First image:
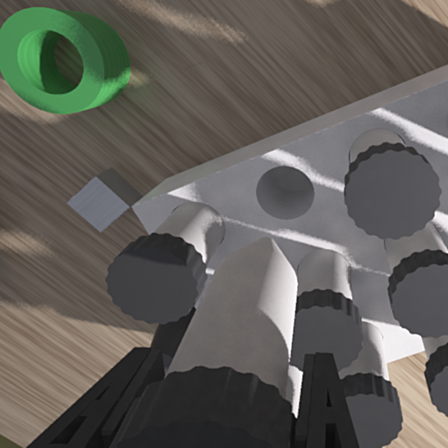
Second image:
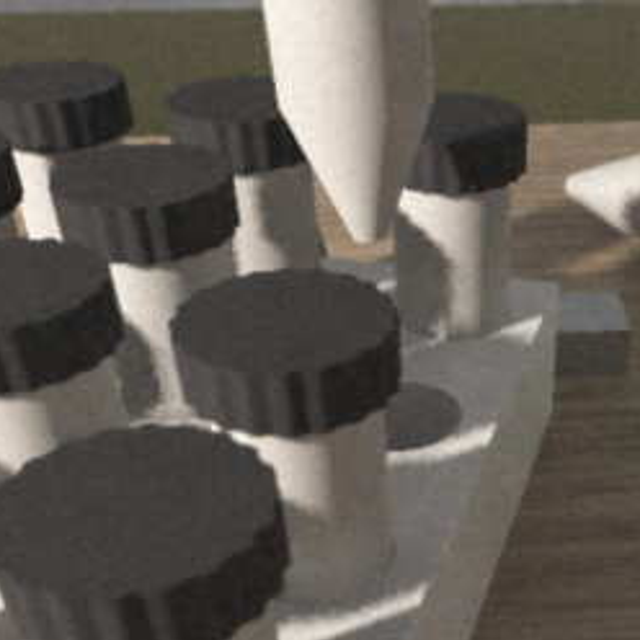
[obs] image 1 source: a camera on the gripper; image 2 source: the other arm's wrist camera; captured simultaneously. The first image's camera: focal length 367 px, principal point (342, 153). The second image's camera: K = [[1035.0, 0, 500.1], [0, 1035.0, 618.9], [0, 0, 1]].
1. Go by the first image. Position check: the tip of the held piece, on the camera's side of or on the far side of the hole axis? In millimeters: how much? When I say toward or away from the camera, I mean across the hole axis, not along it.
far side, 6.0 mm

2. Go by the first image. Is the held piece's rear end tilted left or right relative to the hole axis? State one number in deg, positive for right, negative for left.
2

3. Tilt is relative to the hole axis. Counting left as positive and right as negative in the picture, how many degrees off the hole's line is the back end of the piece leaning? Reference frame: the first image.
-2°

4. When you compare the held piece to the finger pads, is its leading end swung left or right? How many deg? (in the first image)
left, 3°
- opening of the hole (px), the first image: (285, 193)
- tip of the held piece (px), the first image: (266, 244)
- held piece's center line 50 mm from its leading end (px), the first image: (233, 363)
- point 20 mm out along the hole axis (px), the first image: (278, 214)
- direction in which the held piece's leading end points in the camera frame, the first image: [-0.05, -0.29, 0.95]
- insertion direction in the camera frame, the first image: [-0.02, -0.29, 0.96]
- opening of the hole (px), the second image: (395, 414)
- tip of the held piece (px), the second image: (370, 234)
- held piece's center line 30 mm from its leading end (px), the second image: (351, 46)
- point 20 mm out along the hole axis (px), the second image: (389, 318)
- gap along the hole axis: 33.1 mm
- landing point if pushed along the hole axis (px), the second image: (382, 400)
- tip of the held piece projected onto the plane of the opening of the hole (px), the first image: (280, 204)

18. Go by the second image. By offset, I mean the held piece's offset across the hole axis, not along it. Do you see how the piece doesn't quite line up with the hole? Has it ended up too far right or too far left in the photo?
It's ended up too far left.

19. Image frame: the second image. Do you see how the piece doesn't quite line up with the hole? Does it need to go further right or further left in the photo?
It needs to go further right.
